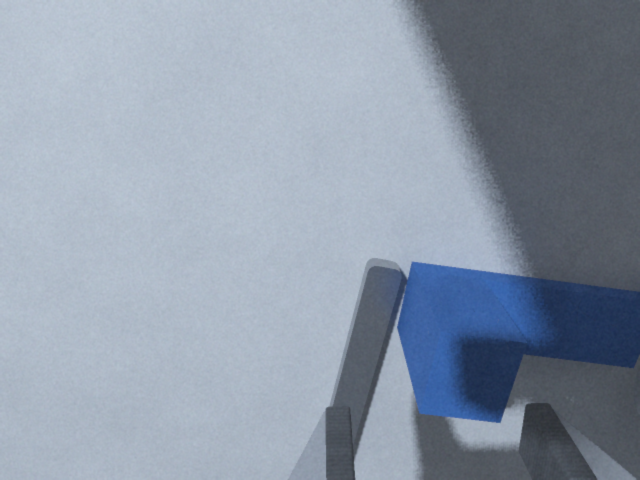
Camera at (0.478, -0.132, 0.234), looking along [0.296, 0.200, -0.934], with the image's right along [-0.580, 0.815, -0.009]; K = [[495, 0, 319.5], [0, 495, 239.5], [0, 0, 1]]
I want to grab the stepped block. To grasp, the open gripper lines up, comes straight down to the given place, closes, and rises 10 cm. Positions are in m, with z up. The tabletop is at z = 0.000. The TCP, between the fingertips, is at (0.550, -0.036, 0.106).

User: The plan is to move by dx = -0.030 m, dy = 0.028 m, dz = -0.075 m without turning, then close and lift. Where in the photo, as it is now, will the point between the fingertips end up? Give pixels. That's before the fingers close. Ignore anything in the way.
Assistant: (490, 299)

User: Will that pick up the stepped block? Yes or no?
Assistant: No

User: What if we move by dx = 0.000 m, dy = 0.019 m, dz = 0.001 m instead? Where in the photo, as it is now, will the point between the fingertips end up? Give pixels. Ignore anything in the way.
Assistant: (479, 457)

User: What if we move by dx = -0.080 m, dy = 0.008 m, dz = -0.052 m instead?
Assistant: (560, 203)

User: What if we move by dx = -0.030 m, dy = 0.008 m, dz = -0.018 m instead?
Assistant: (497, 345)

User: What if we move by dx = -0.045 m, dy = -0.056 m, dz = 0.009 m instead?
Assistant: (389, 239)

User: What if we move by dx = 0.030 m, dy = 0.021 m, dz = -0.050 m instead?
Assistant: (403, 415)

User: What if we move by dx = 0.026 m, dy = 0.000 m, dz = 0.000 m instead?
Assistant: (386, 478)

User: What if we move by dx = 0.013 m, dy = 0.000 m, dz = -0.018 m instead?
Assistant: (402, 416)

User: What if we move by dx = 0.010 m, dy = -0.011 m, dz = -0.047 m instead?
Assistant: (375, 351)
